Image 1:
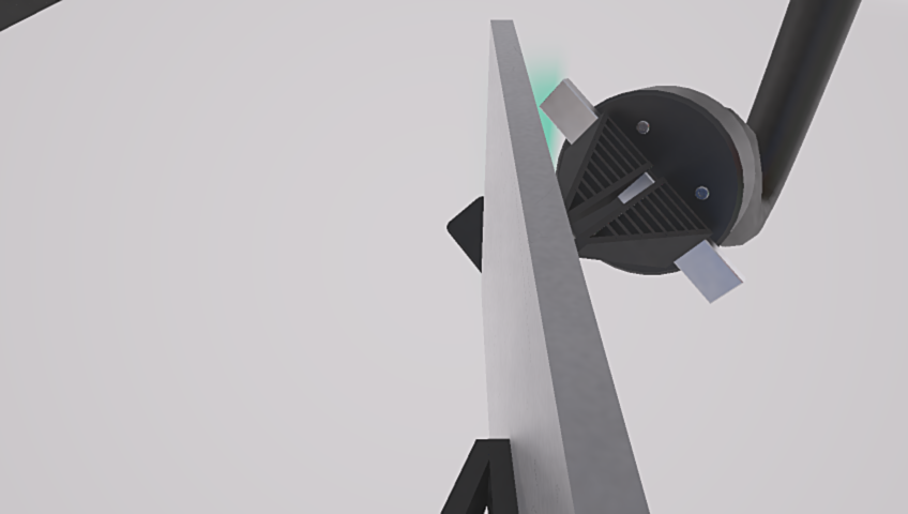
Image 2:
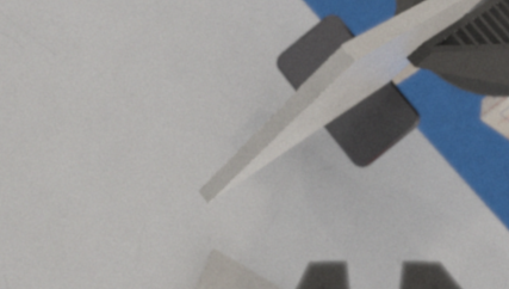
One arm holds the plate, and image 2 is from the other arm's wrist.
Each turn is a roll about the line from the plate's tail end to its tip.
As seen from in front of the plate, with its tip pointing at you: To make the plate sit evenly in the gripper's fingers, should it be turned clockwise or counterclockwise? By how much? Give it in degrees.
0°
